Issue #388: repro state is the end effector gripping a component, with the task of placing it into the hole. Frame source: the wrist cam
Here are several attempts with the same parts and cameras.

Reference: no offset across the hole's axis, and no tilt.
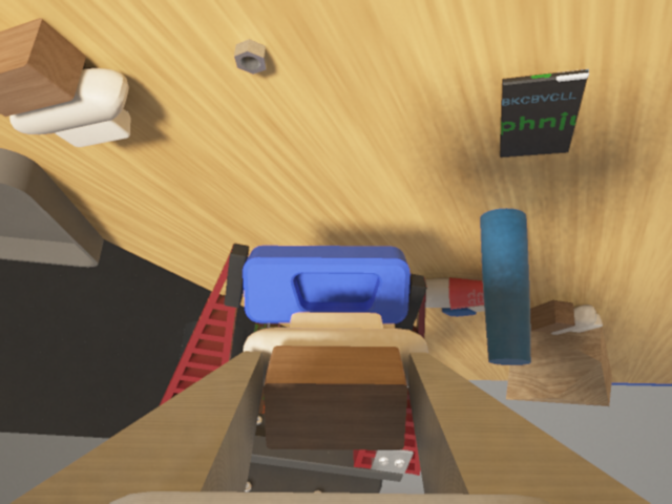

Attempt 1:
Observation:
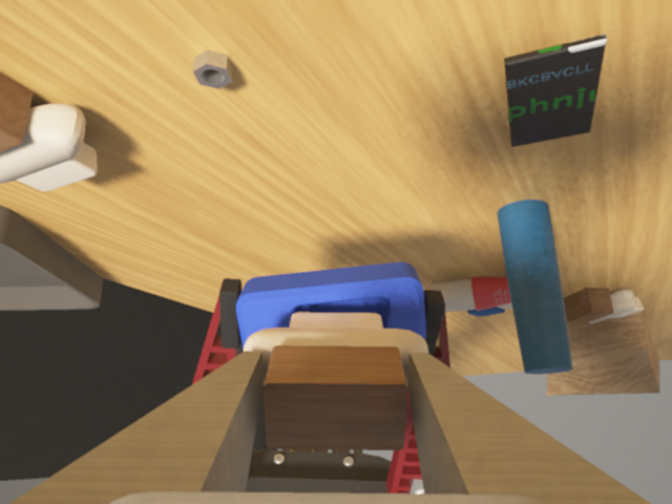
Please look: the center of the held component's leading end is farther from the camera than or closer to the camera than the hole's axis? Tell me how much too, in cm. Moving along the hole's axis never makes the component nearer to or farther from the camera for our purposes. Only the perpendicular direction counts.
0.0 cm
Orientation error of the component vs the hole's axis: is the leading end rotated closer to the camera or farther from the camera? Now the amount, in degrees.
0.0°
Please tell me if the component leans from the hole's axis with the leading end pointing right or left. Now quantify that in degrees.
0.0°
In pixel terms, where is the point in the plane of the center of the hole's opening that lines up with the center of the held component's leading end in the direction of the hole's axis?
[336, 323]
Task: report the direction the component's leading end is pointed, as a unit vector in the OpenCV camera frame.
[0.00, -0.33, 0.94]

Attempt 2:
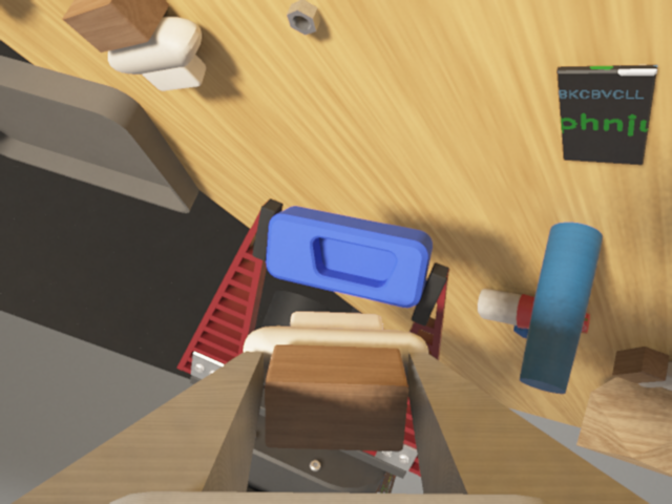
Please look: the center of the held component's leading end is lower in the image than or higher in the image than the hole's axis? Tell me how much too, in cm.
Lower, 1.1 cm
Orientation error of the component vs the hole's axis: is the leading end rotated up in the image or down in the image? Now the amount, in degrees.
Up, 1.1°
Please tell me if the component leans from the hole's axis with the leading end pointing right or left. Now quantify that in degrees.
Left, 16.9°
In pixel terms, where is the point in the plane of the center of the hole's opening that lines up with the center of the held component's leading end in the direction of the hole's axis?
[360, 292]
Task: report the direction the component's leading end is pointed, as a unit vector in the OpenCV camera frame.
[0.00, -0.33, 0.94]

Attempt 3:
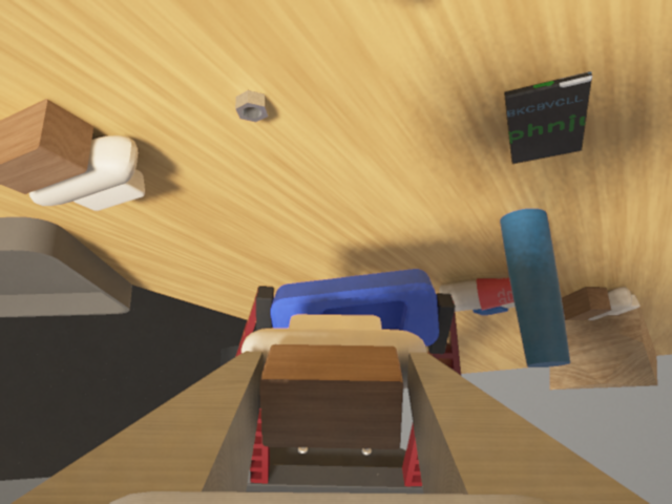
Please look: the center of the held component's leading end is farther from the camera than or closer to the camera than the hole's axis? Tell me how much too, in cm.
Closer, 1.1 cm
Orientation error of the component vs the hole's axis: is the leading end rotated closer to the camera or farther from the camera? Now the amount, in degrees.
Farther, 2.1°
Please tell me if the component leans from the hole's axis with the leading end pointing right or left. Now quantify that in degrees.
Right, 0.7°
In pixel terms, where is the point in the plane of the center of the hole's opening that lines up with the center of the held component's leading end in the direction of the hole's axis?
[335, 299]
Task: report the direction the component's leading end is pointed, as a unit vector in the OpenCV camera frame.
[0.02, -0.30, 0.95]

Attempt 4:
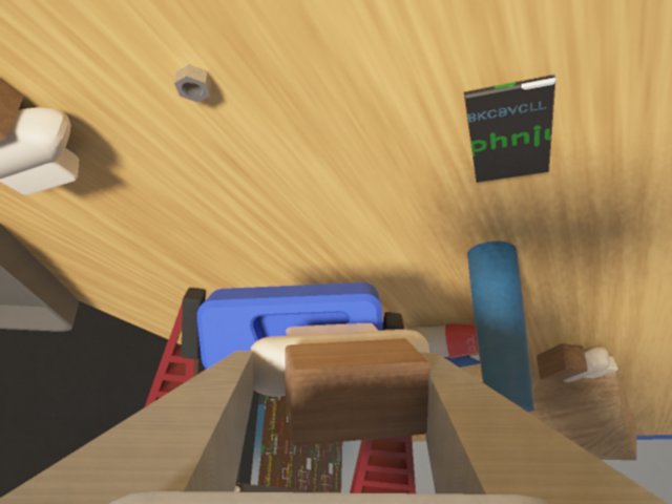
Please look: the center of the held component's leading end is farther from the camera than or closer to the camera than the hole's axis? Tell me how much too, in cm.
Closer, 0.2 cm
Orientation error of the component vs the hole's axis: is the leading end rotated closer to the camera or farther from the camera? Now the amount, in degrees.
Farther, 4.6°
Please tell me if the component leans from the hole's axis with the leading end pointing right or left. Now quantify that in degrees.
Left, 10.4°
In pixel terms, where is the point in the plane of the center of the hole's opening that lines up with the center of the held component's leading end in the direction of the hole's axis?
[330, 335]
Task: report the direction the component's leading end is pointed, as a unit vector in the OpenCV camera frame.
[-0.18, -0.16, 0.97]

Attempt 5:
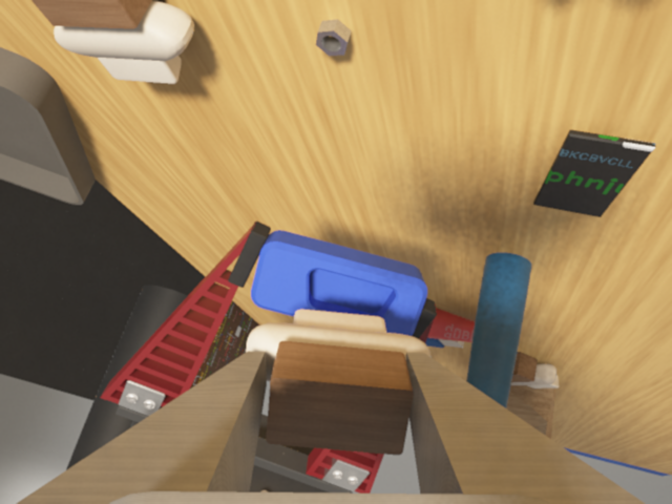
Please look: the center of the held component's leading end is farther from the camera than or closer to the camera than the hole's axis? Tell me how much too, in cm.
Farther, 0.1 cm
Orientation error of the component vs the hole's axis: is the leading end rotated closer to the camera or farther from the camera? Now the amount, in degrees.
Closer, 0.4°
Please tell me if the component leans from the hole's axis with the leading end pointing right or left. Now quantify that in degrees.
Left, 0.3°
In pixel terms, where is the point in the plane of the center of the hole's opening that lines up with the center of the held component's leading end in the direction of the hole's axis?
[338, 301]
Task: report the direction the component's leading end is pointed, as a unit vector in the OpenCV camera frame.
[0.00, -0.33, 0.94]

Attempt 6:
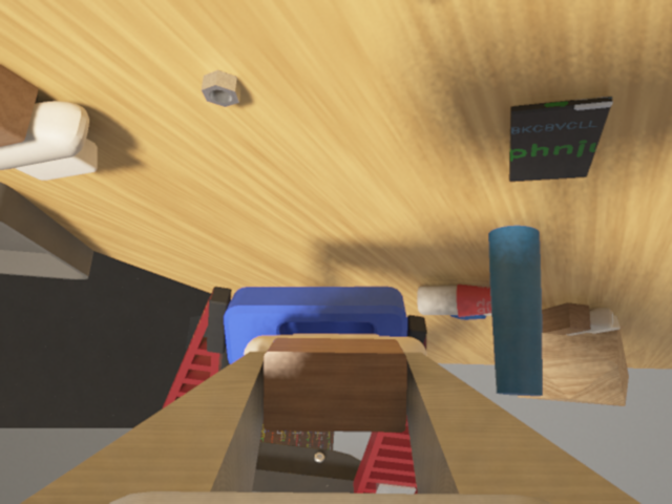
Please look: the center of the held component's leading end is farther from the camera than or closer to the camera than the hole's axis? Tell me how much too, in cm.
Closer, 0.2 cm
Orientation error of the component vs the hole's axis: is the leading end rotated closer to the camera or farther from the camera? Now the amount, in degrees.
Farther, 21.3°
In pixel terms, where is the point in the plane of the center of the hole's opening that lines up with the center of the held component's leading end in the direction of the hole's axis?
[336, 338]
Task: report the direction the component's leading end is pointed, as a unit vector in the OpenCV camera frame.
[0.00, -0.03, 1.00]

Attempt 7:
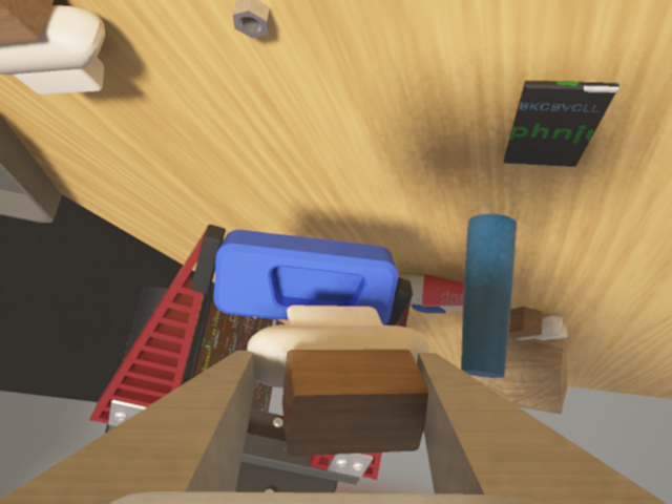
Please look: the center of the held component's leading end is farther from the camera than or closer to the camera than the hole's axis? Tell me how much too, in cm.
Farther, 0.4 cm
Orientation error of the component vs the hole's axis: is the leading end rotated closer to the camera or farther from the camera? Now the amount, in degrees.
Closer, 3.7°
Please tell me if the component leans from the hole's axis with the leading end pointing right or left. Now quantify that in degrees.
Left, 8.3°
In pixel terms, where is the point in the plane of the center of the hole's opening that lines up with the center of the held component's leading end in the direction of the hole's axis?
[329, 301]
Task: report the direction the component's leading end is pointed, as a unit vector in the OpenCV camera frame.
[-0.16, -0.43, 0.89]
